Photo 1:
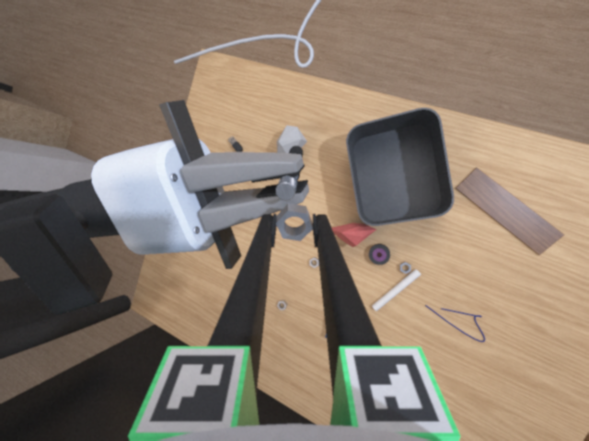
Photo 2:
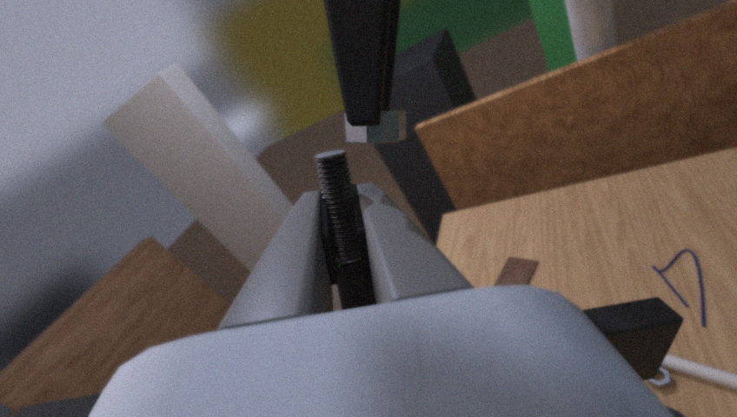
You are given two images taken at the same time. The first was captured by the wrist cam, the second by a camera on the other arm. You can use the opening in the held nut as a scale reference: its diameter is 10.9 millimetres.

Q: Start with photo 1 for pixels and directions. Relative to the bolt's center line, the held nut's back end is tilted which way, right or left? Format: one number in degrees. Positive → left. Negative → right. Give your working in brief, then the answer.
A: Leading end at (294,218)
10 mm back along its center line: (294,228)
If it were straight, that would be at (293,226)
The difference has a component of 1.5 px right
At about 2.06 px/mm, that's 1.5 / 2.06 = 0.7 mm
Its back end leans asin(0.7 / 10) = 4° that way, so its leading end points left
=> -4
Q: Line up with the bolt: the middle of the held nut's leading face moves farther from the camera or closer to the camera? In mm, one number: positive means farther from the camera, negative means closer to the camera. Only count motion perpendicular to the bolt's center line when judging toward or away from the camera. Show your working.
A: Photo 1: leading end at (294,218), bolt at (285,191)
Photo 2: leading end at (376,140), bolt at (330,153)
Let g be the gap along the axis, d the offset away from photo 1's camera, and s the offset to the right in photo 1
s ≈ 7.1 mm
In photo 1 it looks 11.7 mm out along the axis: 0.32 g + 0.95 d - 0.08 s = 11.7
In photo 2 it looks 1.3 mm out along the axis: 0.99 g - 0.06 d + 0.12 s = 1.3
Solving: g = 1.2 mm, d = 12.5 mm
=> -12.5
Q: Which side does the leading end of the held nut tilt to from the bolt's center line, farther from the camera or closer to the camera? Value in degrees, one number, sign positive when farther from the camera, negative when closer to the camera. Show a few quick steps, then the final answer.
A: Leading end at (294,218)
10 mm back along its center line: (294,228)
If it were straight, that would be at (293,226)
The difference has a component of 1.7 px farther from the camera
At about 1.87 px/mm, that's 1.7 / 1.87 = 0.9 mm
Its back end leans asin(0.9 / 10) = 5° that way, so its leading end points closer to the camera
=> -5
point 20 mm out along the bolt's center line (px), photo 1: (281,205)
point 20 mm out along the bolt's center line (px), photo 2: (317,82)
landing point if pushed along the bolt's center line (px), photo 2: (377,144)
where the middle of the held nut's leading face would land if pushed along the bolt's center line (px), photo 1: (294,217)
